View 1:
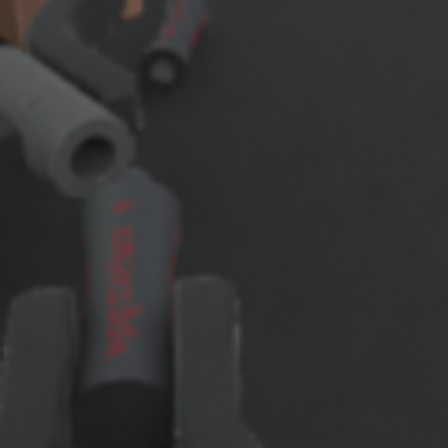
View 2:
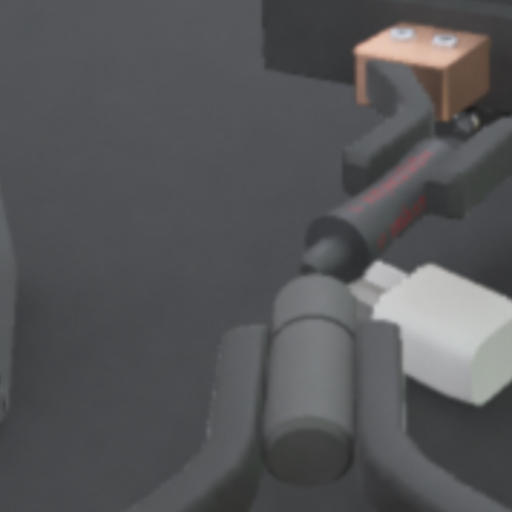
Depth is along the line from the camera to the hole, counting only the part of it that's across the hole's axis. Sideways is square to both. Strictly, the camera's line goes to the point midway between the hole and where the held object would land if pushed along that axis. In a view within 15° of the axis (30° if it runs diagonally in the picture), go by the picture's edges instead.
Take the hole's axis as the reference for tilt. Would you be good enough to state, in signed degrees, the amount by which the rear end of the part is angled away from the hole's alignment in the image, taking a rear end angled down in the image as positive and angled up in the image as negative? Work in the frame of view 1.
+28°

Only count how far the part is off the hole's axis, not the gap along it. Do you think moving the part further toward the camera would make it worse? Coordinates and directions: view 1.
No

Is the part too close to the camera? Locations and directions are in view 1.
No.

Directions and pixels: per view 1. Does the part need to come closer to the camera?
Yes.

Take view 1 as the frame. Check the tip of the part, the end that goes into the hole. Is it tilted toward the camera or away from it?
Away from it

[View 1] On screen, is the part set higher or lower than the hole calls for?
higher
